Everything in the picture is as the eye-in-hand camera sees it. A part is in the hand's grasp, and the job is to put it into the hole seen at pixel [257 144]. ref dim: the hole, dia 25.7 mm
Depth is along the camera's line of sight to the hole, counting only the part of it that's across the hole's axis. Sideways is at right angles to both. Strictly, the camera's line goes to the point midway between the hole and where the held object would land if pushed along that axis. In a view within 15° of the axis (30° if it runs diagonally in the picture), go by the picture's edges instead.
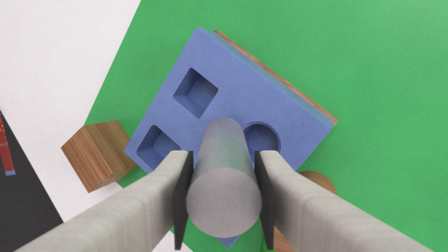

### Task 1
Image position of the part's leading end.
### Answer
(223, 136)
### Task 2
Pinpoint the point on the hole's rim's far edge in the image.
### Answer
(240, 153)
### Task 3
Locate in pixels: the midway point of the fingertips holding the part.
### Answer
(223, 171)
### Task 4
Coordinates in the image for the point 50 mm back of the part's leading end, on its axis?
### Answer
(223, 161)
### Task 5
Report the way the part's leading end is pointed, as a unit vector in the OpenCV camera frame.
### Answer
[0.00, -0.20, 0.98]
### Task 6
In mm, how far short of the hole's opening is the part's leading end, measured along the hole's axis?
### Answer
7.0 mm
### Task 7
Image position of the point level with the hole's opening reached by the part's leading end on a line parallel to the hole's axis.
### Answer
(227, 134)
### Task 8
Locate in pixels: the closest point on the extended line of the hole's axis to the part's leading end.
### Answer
(254, 146)
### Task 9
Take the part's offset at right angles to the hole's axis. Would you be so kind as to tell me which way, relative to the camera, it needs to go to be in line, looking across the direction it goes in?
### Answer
Toward the camera
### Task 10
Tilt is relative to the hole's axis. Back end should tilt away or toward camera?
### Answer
away
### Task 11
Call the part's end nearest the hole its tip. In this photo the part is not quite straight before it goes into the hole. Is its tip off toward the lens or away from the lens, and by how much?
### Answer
Away from the lens, 17°
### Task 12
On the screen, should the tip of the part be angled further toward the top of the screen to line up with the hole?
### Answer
No
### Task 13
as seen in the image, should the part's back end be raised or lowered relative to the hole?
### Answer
it should be raised.
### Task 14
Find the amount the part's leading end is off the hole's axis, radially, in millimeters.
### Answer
20.4 mm
